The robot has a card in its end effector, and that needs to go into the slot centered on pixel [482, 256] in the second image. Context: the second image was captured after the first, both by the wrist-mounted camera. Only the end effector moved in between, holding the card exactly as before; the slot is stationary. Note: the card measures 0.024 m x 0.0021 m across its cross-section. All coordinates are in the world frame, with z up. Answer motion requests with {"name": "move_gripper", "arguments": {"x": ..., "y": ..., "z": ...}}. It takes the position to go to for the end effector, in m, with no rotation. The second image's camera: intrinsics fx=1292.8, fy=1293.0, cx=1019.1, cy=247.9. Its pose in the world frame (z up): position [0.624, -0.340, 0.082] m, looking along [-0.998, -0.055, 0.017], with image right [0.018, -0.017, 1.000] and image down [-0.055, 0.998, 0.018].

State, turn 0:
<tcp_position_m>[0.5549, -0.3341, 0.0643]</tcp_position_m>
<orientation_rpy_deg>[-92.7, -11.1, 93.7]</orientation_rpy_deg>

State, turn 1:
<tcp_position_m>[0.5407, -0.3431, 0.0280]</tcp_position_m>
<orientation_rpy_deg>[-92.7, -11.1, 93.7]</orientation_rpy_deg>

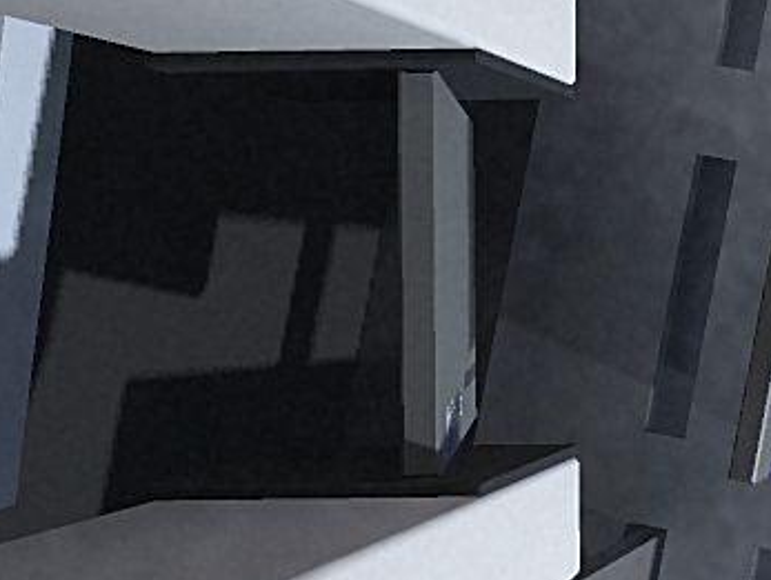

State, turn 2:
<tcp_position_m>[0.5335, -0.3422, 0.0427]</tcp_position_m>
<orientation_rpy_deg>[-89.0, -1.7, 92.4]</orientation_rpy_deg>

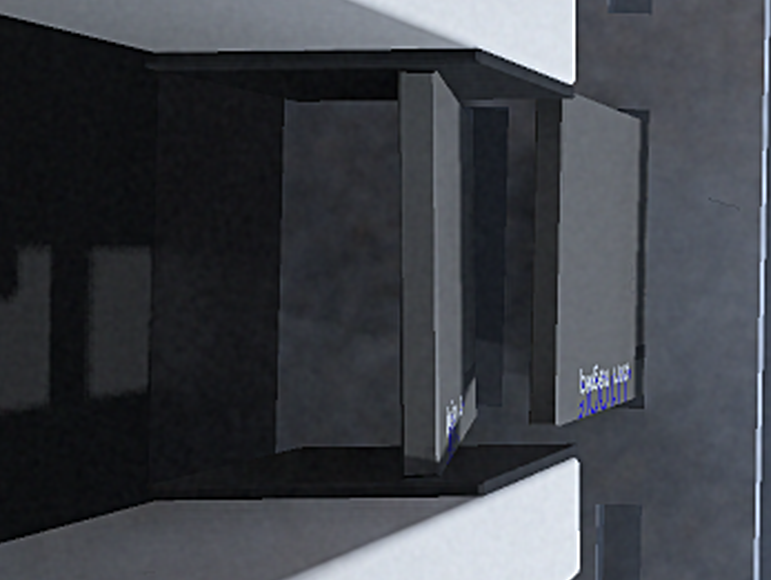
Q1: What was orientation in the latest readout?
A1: [-89.0, -1.7, 92.4]
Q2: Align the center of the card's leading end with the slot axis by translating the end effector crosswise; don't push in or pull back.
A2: {"name": "move_gripper", "arguments": {"x": 0.5336, "y": -0.3434, "z": 0.0425}}
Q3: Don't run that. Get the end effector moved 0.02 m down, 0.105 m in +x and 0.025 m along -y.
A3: {"name": "move_gripper", "arguments": {"x": 0.6385, "y": -0.3672, "z": 0.0227}}
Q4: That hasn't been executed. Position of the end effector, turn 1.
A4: [0.5407, -0.3431, 0.0280]
